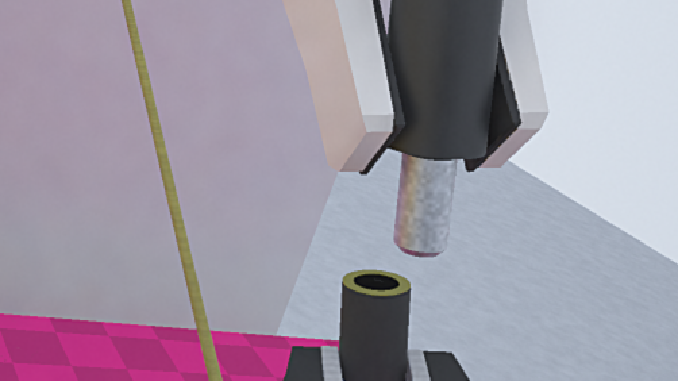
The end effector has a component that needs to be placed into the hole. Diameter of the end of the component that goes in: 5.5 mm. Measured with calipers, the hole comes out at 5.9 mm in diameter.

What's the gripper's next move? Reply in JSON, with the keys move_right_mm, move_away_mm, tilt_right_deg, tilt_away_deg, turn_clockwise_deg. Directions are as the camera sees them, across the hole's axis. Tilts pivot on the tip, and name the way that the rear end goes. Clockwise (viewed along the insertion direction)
{"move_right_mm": -4.6, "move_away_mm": 21.9, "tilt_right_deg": -3, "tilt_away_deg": -1, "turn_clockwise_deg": 0}
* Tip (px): (419, 251)
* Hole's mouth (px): (376, 282)
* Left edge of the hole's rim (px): (353, 280)
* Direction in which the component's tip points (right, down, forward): [-0.08, 0.99, 0.12]
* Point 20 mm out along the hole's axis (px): (384, 127)
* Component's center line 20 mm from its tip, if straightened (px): (430, 57)
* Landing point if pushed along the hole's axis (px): (412, 363)
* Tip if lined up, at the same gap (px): (381, 189)
